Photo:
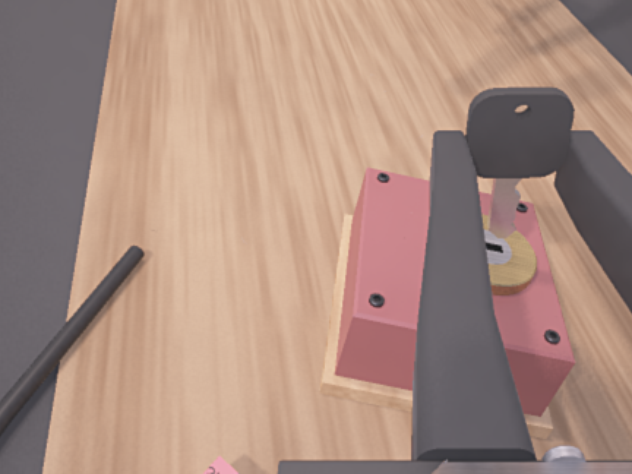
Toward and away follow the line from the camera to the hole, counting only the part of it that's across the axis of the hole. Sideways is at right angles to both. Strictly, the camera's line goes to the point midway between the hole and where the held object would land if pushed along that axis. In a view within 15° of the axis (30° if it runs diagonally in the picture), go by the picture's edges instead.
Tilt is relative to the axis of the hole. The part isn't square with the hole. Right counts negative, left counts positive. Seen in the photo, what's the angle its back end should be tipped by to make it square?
-11°
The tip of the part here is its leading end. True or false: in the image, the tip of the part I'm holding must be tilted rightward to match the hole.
False
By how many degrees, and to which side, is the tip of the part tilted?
11° to the right
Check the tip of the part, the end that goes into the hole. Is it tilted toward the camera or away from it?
Away from it
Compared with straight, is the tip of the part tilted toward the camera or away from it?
The tip is tilted 6° away from the camera.
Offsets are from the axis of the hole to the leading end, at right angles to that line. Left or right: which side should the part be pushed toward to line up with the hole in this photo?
left
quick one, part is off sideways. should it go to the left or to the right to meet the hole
to the left
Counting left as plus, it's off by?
-2.1 mm
